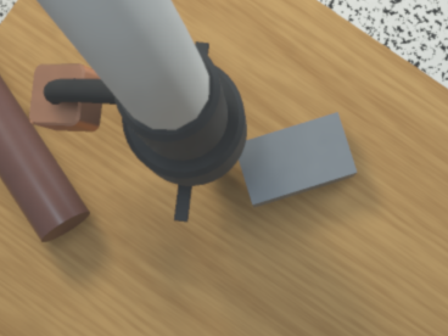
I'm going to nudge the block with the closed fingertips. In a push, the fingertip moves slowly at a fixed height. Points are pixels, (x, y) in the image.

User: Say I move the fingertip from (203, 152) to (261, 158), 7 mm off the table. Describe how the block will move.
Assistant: It slides along with almost no turn.

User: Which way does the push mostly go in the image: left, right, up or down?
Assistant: right
